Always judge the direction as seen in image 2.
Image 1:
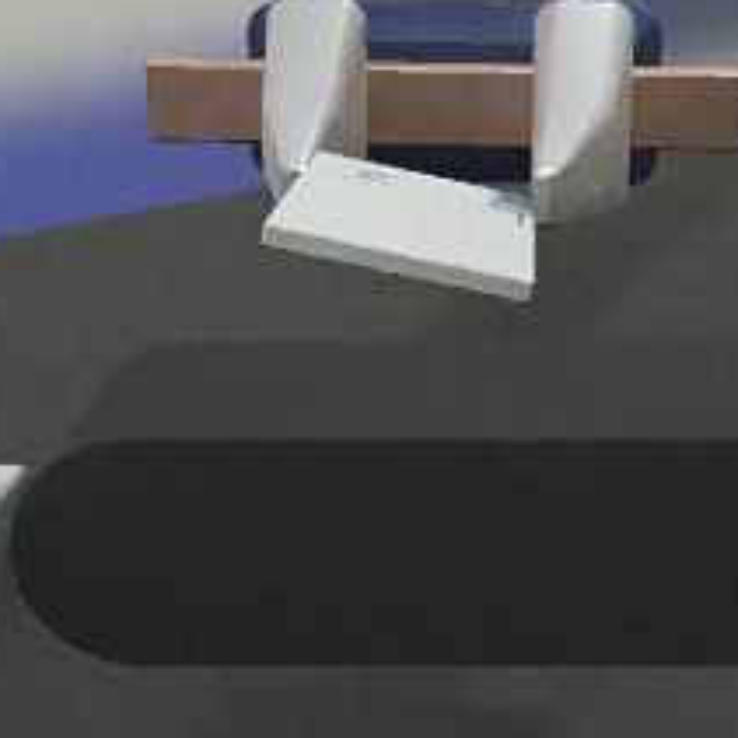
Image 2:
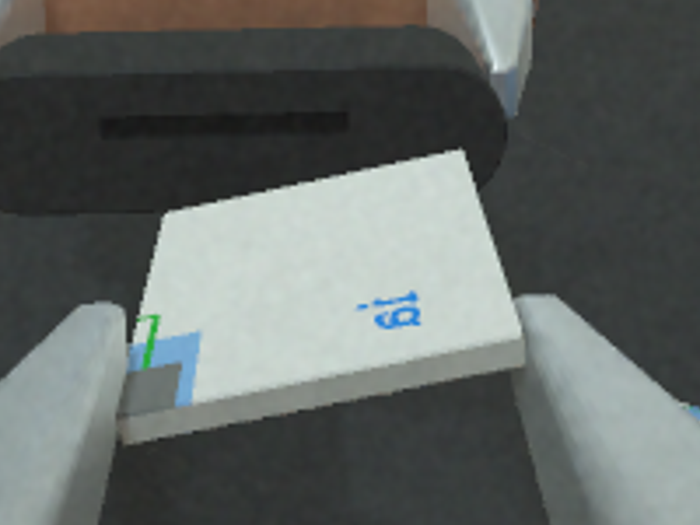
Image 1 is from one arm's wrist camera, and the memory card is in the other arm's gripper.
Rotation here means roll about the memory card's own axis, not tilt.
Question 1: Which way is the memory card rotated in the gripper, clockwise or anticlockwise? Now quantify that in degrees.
Anticlockwise, 12°
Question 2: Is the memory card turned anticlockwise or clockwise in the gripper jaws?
Anticlockwise
